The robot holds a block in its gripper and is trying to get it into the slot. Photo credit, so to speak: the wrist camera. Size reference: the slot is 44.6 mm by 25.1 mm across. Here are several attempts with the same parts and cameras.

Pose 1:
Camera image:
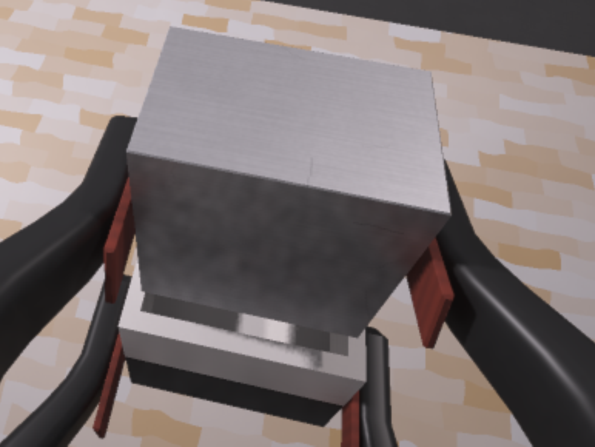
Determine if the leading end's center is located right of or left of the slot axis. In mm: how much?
right, 0.2 mm

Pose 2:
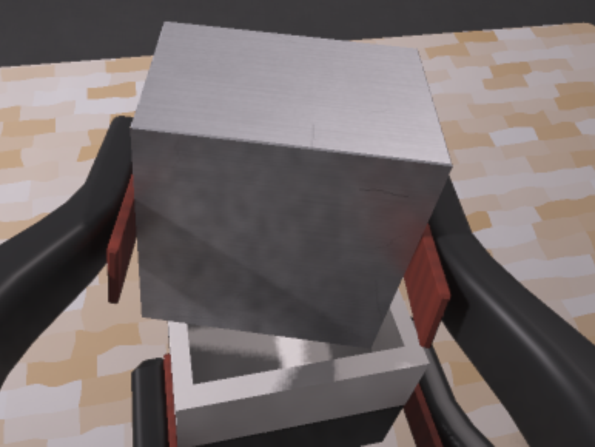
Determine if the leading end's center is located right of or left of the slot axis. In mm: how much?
left, 7.0 mm

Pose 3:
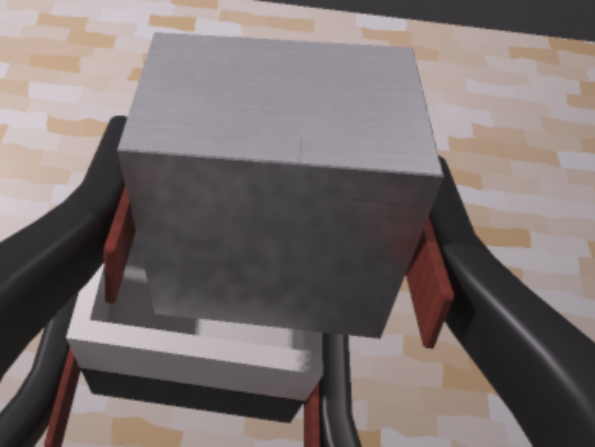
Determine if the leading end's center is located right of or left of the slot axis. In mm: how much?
right, 13.3 mm

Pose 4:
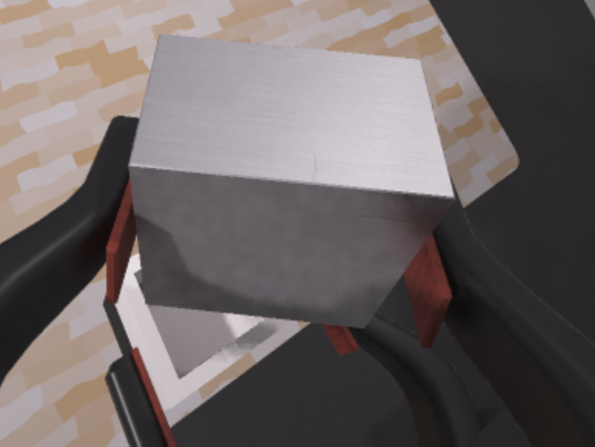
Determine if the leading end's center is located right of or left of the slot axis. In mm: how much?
left, 2.1 mm
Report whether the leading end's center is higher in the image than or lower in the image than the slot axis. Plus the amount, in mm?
lower, 2.5 mm

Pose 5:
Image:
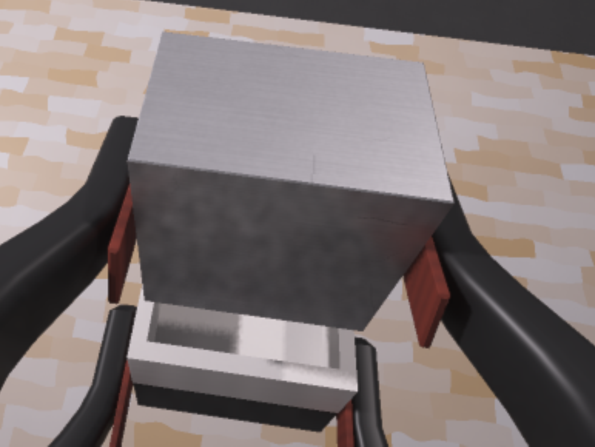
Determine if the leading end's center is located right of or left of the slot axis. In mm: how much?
0.0 mm
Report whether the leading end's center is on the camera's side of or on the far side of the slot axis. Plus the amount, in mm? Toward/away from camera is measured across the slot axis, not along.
0.0 mm

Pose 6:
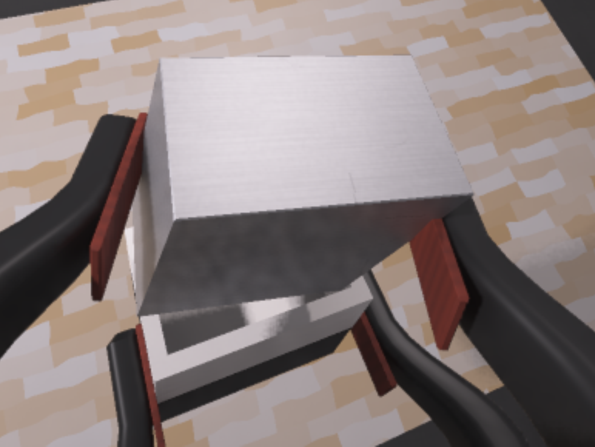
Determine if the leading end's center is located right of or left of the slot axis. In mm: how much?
left, 3.4 mm
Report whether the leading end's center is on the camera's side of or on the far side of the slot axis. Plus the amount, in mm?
camera's side, 1.9 mm
